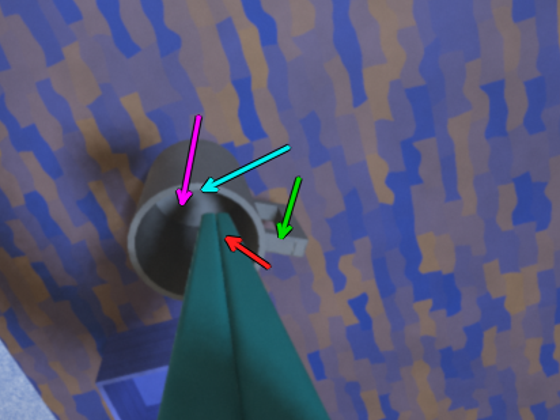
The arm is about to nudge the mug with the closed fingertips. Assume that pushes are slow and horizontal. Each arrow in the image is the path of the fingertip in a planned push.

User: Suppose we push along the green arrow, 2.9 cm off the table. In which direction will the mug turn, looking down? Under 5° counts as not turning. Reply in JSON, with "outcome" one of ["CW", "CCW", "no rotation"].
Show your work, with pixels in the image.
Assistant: The push goes from (298, 178) to (281, 236).
In the image, it goes mostly down.
The center of mass is at (205, 207).
The push's line passes right of the center of mass.
Pushing down, right of the center of mass, turns it clockwise.
Answer: {"outcome": "CW"}
